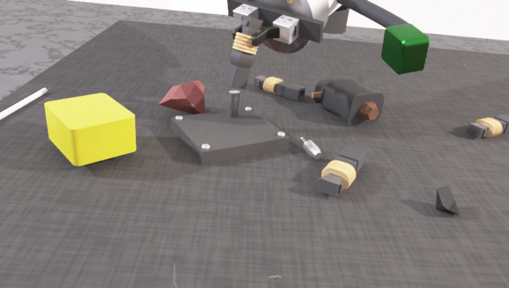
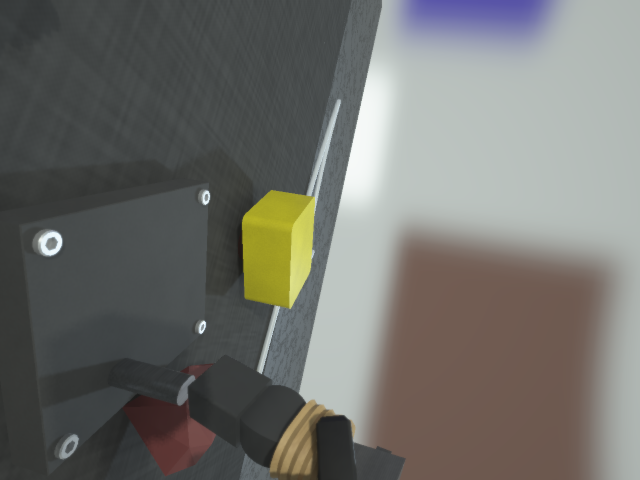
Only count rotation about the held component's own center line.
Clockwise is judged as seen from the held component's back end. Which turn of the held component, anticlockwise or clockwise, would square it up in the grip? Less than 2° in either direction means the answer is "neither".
anticlockwise

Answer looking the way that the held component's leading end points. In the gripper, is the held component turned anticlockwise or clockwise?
clockwise
